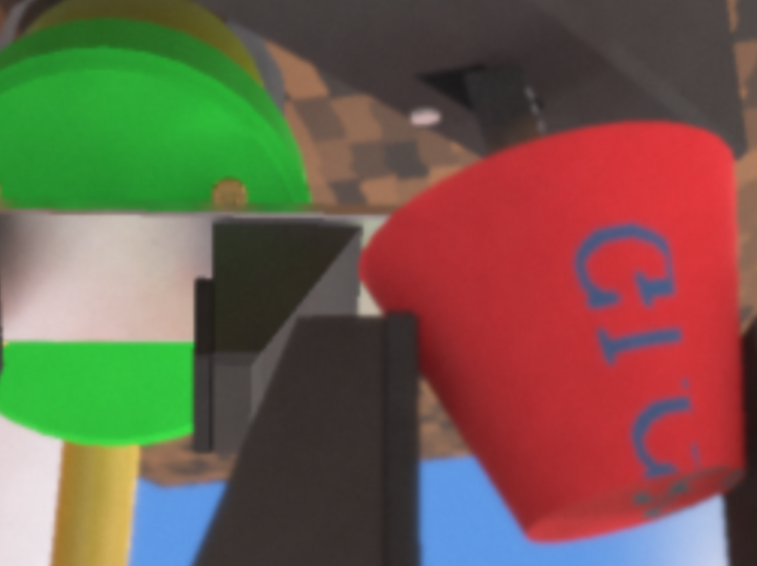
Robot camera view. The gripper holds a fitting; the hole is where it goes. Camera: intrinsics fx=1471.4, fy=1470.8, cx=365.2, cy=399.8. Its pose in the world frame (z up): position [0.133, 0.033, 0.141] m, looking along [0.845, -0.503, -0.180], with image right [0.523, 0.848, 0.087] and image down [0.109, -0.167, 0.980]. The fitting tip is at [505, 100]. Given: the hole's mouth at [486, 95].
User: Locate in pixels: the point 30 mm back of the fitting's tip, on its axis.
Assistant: [632, 500]

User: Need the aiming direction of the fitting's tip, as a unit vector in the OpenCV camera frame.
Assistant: [-0.25, -0.92, 0.30]

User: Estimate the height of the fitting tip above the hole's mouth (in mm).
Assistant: 0.8 mm

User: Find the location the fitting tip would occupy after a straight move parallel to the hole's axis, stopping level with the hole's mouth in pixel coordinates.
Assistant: [504, 89]

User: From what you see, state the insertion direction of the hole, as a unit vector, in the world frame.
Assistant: [0.00, 0.00, -1.00]

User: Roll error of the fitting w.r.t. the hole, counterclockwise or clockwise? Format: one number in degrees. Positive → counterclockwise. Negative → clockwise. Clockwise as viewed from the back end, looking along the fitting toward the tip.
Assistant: -16.8

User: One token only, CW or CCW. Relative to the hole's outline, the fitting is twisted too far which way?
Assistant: CW

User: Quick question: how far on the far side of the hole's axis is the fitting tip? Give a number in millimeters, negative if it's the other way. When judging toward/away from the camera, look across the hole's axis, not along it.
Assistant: -0.6

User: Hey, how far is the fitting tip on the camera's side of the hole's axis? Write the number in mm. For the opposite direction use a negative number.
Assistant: 0.6

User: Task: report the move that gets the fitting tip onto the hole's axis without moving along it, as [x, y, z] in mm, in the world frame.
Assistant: [0.0, -1.4, 0.0]

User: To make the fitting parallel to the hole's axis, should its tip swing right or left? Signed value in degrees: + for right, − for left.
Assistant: 10.1

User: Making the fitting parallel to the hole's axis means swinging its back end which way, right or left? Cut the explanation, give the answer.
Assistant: left
